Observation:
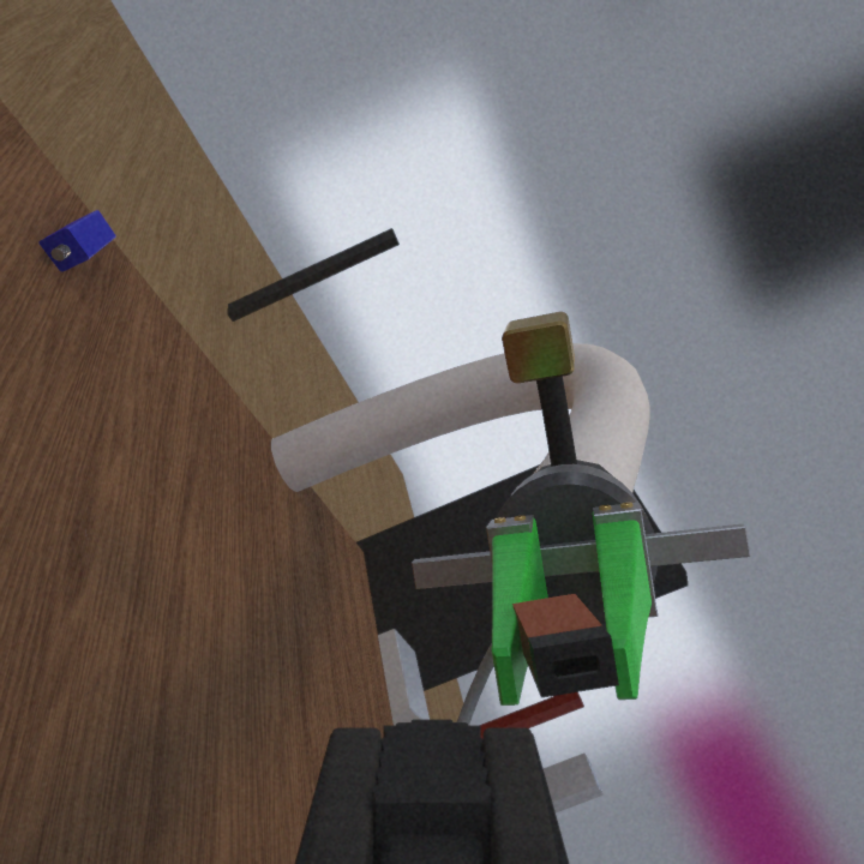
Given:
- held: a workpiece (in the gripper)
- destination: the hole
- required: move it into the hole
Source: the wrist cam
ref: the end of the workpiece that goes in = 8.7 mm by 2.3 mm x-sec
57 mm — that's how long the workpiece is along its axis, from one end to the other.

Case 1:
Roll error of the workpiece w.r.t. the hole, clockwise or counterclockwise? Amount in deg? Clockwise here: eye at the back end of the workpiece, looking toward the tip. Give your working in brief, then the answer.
Across its tip, its midline runs from [412, 724] to [451, 724]
Matched to the hole, that would run from [412, 728] to [451, 721]
So it's rolled about 9° clockwise
=> clockwise, 9°
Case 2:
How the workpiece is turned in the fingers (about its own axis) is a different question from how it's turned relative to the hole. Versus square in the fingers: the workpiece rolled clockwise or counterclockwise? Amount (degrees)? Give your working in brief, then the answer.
Across its tip, its midline runs from [412, 724] to [451, 724]
Square in the fingers, that would run from [412, 724] to [451, 724]
So it's rolled about 0°
=> 0°
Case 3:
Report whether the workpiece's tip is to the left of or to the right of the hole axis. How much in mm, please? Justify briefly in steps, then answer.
Tip at [431, 724], hole at [576, 667]
Gap along the axis ≈ 8.4 mm
Pushed straight in, it lands at [431, 706]
Its miss has a component of 149.6 px left
Scale that way ≈ 4.52 px/mm
Offset = 149.6 / 4.52 = 33.1 mm
=> left, 33.1 mm
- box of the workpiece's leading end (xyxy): [412, 719, 451, 730]
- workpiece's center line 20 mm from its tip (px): [431, 779]
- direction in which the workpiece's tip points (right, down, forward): [0.00, -0.01, 1.00]
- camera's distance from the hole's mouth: 15.0 cm
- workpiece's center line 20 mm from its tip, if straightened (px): [431, 779]
